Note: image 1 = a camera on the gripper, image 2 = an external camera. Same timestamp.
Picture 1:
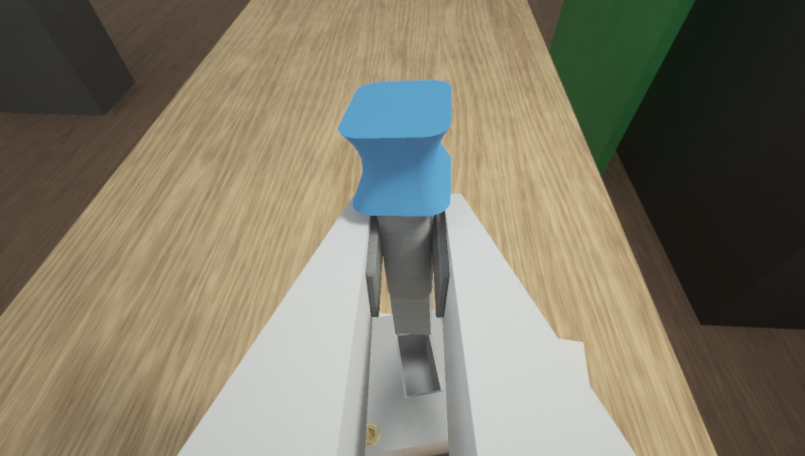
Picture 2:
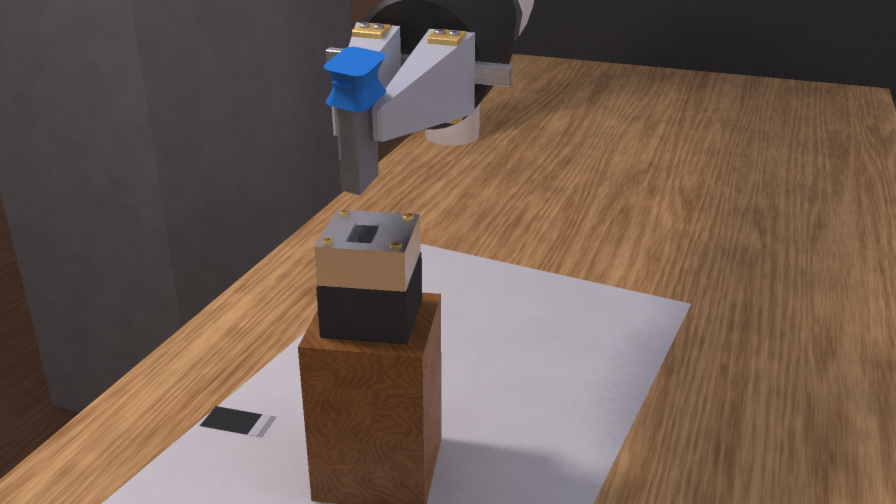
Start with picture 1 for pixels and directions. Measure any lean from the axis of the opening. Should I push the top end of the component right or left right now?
Right

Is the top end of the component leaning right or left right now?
Left

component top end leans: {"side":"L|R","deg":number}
{"side":"L","deg":5}

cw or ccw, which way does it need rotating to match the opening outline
ccw

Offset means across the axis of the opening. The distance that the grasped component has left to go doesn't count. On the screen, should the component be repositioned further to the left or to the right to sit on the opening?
It should be repositioned further to the right.

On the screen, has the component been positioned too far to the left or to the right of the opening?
It has been positioned too far to the left.

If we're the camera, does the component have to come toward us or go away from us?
toward us

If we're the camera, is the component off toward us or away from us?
away from us

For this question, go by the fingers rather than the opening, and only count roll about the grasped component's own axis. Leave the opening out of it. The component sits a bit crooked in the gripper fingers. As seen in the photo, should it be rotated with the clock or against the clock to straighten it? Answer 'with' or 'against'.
against

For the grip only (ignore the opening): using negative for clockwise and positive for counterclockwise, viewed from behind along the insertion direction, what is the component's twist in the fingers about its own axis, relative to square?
-5°

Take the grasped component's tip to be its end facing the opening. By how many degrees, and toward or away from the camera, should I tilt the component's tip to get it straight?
9 degrees, away from the camera.

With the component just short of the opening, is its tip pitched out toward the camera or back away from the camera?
Out toward the camera

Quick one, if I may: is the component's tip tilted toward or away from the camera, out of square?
Toward
